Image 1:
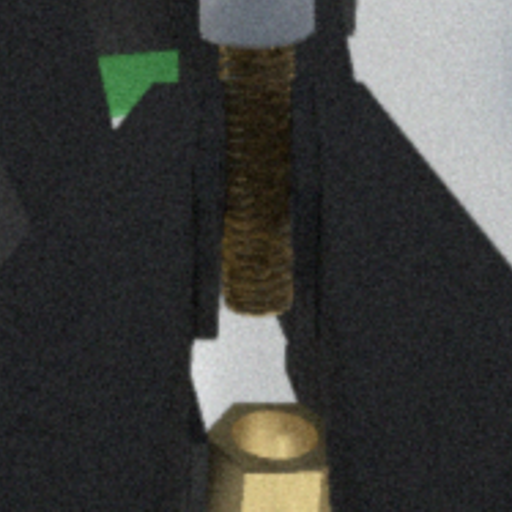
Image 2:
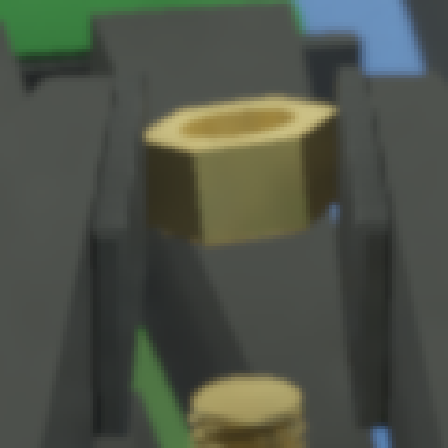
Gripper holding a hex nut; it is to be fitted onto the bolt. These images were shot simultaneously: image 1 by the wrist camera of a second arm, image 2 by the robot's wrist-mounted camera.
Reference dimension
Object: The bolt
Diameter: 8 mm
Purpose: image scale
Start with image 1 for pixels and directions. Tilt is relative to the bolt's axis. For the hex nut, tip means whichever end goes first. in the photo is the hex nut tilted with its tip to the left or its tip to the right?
right
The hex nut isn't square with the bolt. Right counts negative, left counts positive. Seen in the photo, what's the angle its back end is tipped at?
5.5°
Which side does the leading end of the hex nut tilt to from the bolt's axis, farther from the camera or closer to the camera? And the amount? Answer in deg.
1.1° farther
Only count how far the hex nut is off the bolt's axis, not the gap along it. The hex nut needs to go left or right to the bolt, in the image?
Left
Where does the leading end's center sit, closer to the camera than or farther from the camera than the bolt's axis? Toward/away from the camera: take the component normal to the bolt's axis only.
closer
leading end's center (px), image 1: (274, 434)
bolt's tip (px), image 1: (259, 301)
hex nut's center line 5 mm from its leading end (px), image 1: (270, 481)
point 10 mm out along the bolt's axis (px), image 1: (259, 392)
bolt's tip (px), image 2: (248, 397)
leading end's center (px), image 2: (246, 214)
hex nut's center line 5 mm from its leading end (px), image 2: (240, 147)
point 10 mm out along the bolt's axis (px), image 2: (248, 253)
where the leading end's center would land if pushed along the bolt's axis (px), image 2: (247, 363)
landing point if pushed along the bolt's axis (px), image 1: (273, 330)
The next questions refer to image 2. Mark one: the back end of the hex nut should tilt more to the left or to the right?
right
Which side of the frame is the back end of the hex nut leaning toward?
Left
